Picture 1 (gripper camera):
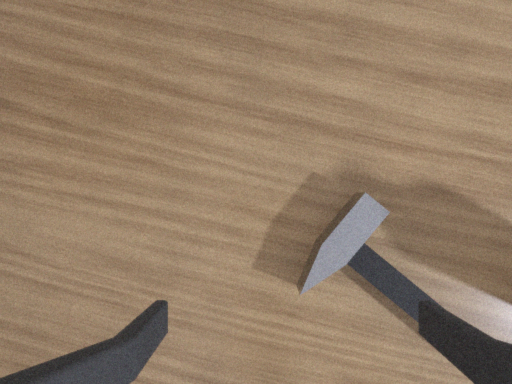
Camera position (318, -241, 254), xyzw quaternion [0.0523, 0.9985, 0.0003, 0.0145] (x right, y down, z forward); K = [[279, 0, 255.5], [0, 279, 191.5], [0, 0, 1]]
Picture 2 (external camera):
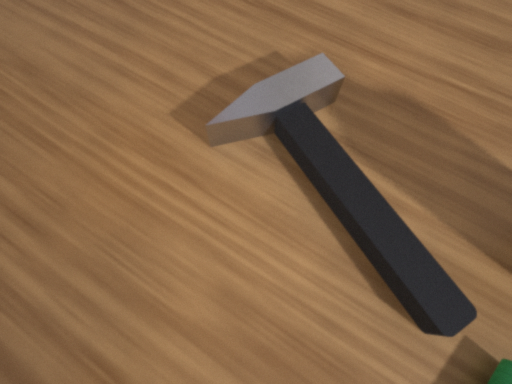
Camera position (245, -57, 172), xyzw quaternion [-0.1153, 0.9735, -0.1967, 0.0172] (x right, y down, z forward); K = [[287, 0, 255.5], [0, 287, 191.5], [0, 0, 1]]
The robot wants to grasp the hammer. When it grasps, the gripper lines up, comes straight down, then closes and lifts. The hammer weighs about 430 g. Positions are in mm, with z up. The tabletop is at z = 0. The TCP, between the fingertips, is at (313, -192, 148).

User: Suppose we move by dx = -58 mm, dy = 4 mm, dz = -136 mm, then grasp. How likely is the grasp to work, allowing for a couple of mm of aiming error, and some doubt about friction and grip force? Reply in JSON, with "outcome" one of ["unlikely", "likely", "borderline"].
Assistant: {"outcome": "borderline"}
